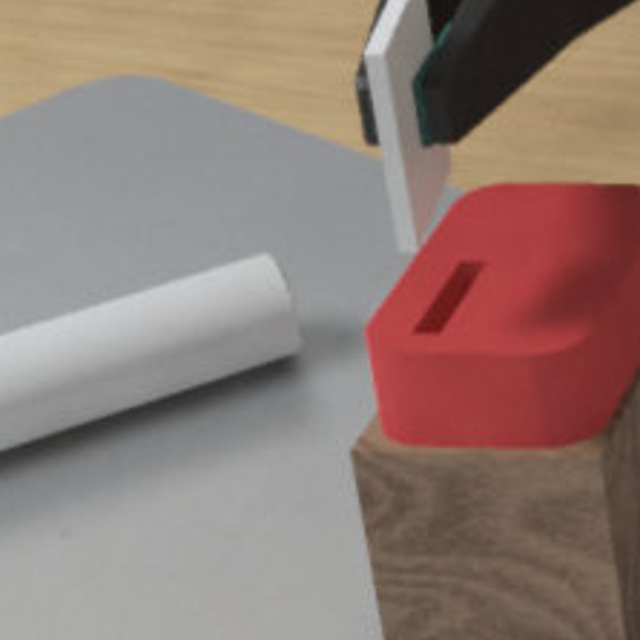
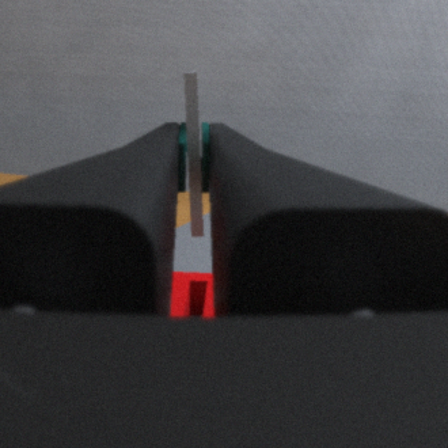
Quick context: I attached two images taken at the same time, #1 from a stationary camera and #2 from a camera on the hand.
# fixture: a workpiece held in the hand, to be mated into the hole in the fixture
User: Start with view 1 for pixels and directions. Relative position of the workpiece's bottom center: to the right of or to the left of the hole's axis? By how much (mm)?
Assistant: Left, 1.6 mm
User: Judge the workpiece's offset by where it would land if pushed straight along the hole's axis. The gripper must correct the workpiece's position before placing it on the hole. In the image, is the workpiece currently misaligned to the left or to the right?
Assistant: To the left
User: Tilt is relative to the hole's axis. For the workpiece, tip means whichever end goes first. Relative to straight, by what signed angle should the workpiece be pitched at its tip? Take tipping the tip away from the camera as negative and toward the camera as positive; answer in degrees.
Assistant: +11°
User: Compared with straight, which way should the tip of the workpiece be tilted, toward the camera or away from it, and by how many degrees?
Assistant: Toward the camera, 11°
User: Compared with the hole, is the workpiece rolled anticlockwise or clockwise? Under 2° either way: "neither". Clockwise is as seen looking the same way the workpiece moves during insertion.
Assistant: Anticlockwise
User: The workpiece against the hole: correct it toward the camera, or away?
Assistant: away
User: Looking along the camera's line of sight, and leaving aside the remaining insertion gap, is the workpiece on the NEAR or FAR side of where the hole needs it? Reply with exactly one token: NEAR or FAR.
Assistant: NEAR
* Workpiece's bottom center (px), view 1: (426, 209)
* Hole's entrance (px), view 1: (450, 297)
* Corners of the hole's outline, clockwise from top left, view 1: (460, 261), (488, 261), (439, 334), (410, 334)
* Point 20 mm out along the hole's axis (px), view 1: (434, 194)
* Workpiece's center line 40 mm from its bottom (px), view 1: (393, 15)
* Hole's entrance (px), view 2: (195, 300)
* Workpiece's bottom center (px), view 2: (197, 228)
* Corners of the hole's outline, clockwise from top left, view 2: (189, 280), (207, 281), (202, 322), (182, 321)
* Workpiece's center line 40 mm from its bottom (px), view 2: (191, 76)
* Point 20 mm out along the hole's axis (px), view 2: (196, 230)
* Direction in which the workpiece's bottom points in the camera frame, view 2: [0.04, 1.00, 0.03]
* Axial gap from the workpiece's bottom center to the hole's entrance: 19.2 mm
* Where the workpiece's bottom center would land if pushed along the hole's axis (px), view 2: (196, 293)
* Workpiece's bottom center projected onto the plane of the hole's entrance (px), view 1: (442, 308)
